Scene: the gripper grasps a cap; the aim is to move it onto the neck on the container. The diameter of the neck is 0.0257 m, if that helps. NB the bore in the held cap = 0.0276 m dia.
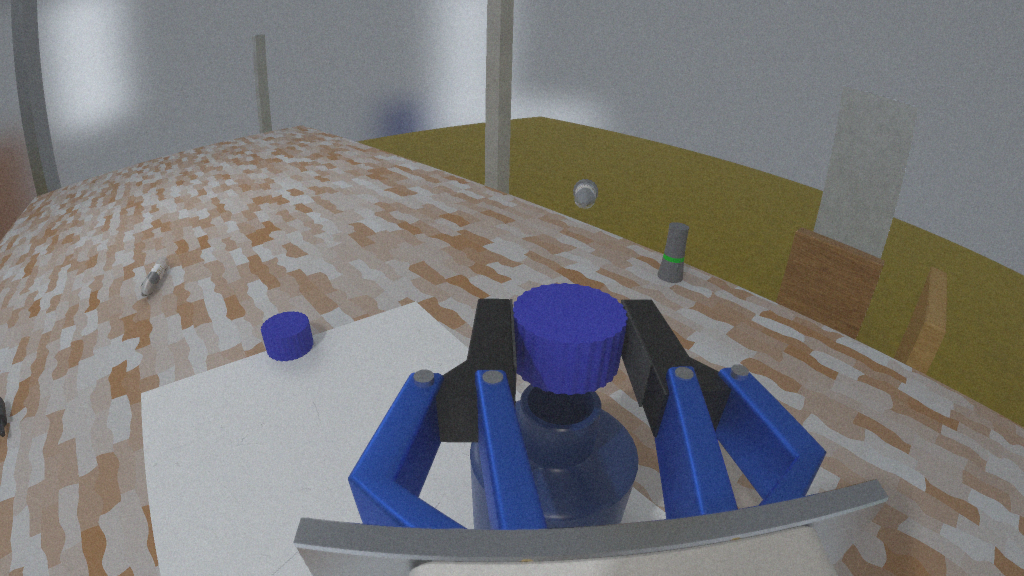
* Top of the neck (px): [561, 401]
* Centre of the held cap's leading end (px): [565, 359]
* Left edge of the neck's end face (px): [522, 396]
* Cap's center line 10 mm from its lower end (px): [568, 331]
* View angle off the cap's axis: 53°
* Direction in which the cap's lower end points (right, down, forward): [-0.03, 0.88, 0.48]

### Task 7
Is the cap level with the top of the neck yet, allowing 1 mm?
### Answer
No
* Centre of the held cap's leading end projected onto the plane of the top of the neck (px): [561, 394]

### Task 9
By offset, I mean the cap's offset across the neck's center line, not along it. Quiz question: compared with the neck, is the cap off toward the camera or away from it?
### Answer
Away from it

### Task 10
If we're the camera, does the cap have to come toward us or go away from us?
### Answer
toward us

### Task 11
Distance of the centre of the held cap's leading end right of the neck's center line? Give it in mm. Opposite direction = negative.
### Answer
-0.3

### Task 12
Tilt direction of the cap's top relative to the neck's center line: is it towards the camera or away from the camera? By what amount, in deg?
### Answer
0°
